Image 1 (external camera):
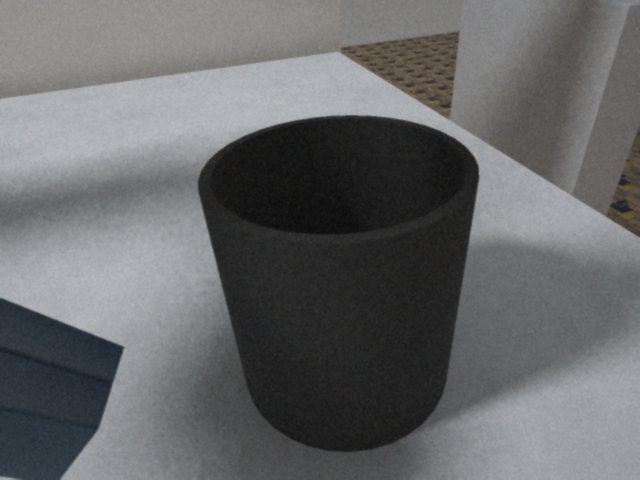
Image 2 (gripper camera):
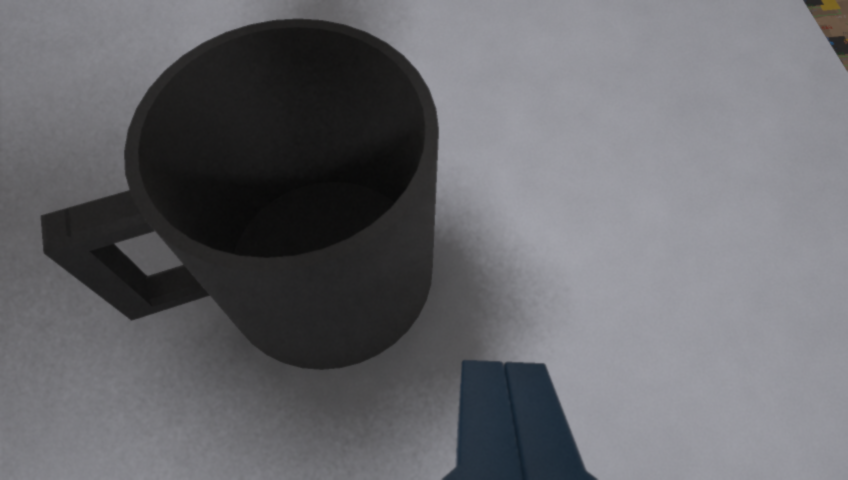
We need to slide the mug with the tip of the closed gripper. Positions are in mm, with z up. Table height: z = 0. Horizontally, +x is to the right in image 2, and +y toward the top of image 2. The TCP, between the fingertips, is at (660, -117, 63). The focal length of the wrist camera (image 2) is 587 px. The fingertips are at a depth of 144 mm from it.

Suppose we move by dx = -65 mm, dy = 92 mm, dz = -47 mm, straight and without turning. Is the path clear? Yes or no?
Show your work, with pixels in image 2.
Path of the gripper's tip: (500, 399) to (304, 184)
Height above the table: 63 mm to 16 mm
After 37 mm, a finger hits the mug at (387, 278).
Answer: No
